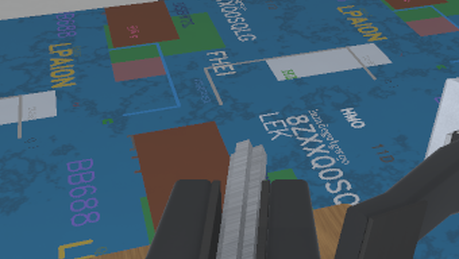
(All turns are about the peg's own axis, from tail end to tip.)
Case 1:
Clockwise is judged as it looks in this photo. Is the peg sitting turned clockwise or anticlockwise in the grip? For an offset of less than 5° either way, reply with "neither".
Anticlockwise
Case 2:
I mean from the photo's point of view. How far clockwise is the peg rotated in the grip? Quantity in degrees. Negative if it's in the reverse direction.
-20
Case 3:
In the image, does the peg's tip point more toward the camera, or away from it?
Away
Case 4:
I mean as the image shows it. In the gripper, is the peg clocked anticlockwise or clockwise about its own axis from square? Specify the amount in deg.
20° anticlockwise
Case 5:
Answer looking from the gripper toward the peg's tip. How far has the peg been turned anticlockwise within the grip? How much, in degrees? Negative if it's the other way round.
20
